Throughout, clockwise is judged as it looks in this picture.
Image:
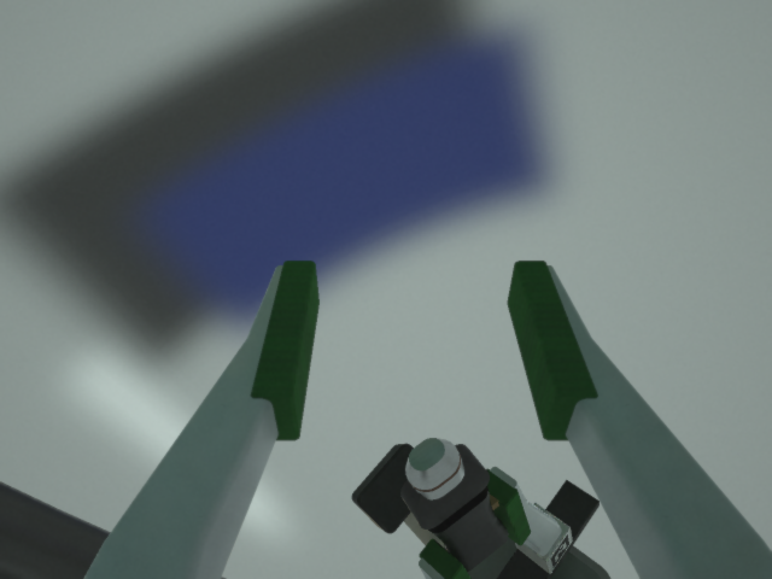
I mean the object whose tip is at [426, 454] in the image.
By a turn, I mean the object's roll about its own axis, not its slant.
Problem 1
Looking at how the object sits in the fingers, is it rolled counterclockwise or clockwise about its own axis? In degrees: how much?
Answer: 15° clockwise
